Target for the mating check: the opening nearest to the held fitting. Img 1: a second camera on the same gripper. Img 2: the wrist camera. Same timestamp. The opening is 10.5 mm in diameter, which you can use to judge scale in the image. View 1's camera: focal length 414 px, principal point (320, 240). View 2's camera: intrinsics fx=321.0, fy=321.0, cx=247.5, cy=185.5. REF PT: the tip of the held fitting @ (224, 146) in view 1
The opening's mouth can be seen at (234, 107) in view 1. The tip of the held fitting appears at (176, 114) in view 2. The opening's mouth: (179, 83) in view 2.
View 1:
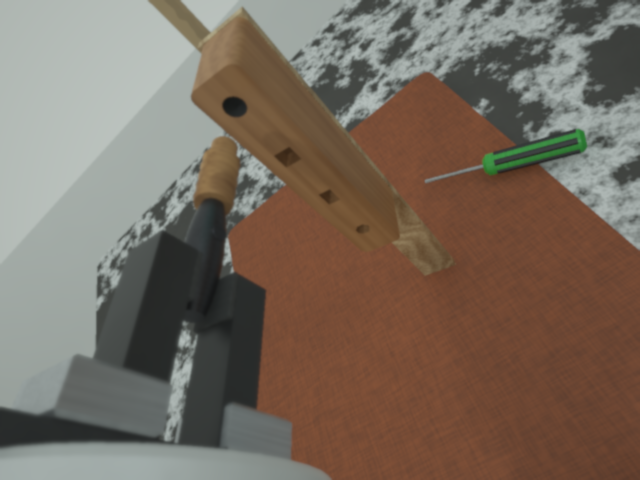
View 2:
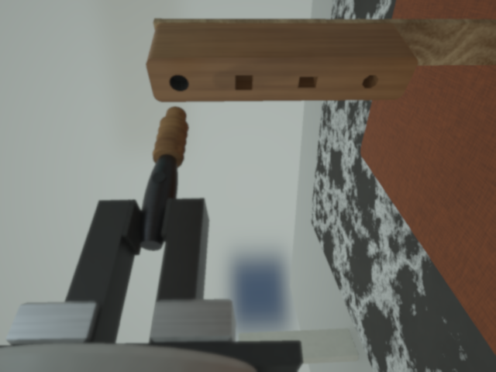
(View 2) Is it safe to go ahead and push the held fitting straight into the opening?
No. Swing the held fitting's back end 2.0° to the right, pivoting on its tip. Shift the held fitting 0.9 mm to the left and 2.6 mm toward the viewer. Then slide it straight in.

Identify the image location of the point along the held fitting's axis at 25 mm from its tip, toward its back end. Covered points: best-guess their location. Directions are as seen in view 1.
(215, 192)

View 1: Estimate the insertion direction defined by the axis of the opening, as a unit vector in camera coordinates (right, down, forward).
[-0.03, -0.81, 0.59]

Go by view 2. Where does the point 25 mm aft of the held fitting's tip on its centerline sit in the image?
(169, 149)

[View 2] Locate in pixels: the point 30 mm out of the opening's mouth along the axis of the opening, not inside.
(173, 120)

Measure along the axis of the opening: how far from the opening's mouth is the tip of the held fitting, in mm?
22.1 mm

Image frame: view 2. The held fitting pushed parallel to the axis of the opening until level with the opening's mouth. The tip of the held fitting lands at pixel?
(180, 87)

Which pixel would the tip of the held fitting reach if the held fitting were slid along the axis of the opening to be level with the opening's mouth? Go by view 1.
(230, 110)
